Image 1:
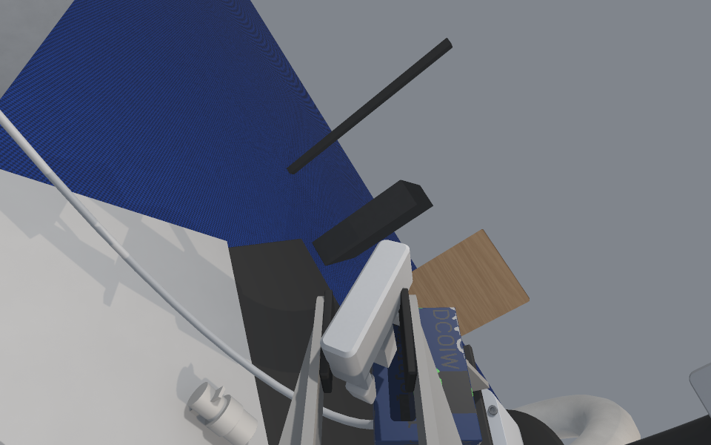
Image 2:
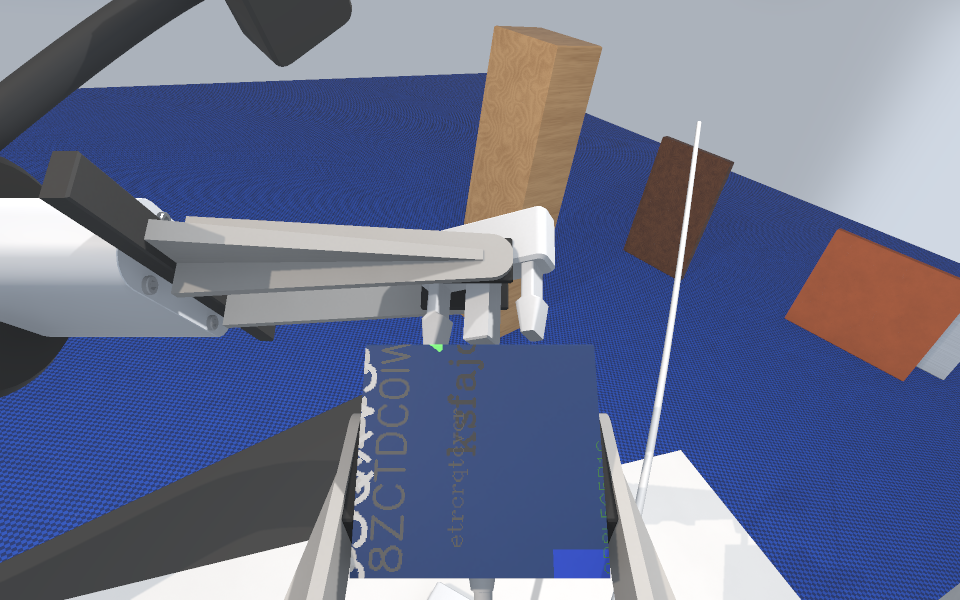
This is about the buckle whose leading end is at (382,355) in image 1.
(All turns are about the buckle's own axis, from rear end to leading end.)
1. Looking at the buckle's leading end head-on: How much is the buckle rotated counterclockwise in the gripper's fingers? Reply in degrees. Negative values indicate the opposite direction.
27
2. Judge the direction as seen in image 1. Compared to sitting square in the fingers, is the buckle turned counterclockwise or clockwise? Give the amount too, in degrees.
Clockwise, 27 degrees
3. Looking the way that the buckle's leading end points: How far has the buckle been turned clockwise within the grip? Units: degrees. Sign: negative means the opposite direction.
27
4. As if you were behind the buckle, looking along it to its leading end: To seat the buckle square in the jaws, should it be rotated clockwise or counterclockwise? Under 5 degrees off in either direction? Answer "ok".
Counterclockwise
